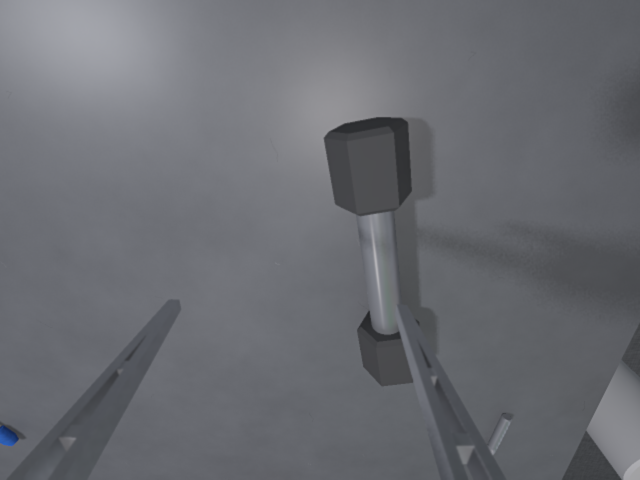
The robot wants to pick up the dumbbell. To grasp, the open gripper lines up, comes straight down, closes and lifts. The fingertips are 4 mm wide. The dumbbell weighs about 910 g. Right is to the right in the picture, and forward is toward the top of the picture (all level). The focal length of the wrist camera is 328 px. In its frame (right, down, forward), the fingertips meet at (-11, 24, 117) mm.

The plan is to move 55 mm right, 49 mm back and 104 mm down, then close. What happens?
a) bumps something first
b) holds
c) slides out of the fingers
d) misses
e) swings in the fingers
b

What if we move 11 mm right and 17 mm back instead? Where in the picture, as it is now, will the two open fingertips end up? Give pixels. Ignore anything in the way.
(217, 339) and (419, 343)

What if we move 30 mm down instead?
(206, 260) and (382, 265)

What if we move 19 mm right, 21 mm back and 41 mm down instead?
(257, 286) and (412, 290)

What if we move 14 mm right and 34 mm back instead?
(230, 370) and (420, 374)
